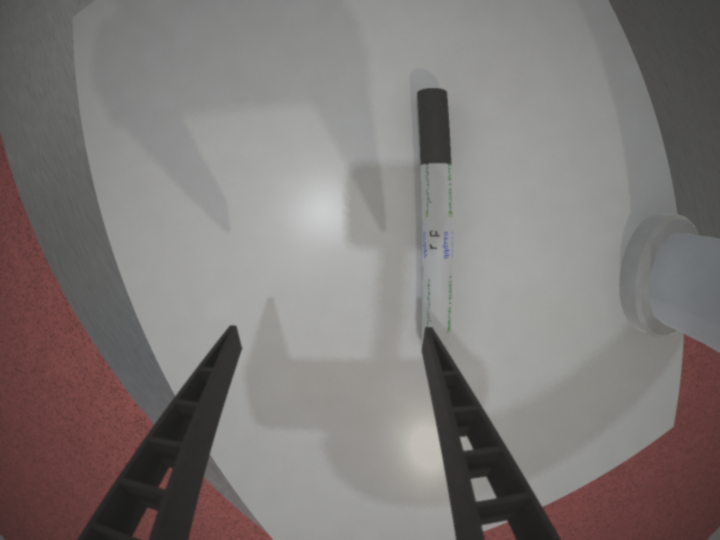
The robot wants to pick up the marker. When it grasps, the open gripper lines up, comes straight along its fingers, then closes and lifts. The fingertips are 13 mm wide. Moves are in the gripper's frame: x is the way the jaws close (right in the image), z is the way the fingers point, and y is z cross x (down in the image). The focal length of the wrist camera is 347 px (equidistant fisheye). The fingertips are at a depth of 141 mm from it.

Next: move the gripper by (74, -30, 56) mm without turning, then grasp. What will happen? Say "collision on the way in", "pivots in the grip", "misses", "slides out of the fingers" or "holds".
holds

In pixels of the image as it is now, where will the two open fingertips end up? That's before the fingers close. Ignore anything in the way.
(403, 222) and (538, 226)

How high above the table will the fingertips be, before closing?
8 mm
